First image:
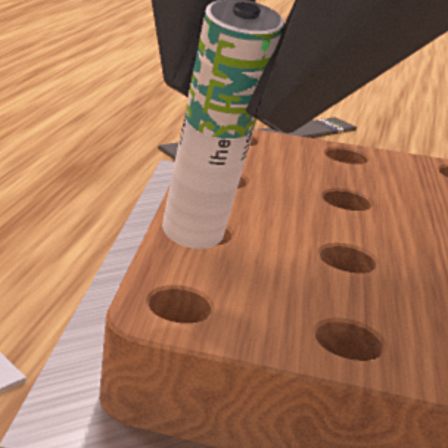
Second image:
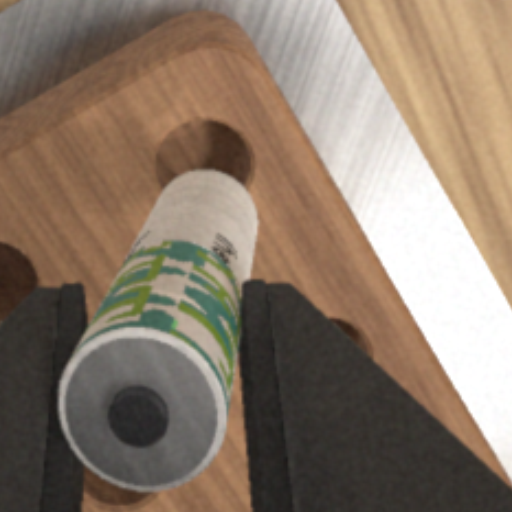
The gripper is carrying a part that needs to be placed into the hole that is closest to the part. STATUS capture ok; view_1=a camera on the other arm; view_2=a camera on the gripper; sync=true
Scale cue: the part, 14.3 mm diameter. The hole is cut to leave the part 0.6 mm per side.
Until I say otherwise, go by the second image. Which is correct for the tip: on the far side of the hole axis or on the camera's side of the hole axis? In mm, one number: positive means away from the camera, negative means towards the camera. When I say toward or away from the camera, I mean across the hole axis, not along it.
-0.5
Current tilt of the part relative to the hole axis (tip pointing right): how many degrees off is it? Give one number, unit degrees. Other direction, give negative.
9
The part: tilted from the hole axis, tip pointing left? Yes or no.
no
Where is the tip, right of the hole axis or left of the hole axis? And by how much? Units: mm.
left, 0.6 mm
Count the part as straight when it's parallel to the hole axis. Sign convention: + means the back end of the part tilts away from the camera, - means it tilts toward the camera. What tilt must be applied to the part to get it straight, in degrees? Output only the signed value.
+7
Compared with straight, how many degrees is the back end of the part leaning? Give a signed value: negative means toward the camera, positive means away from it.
-7°
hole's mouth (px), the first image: (180, 303)
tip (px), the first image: (192, 229)
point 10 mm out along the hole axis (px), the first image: (185, 268)
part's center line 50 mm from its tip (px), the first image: (245, 14)
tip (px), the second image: (206, 219)
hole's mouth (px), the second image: (203, 166)
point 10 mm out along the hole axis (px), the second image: (206, 190)
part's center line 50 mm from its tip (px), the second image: (140, 412)
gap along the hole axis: 21.0 mm
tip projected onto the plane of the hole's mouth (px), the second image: (199, 164)
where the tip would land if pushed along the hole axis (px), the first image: (181, 305)
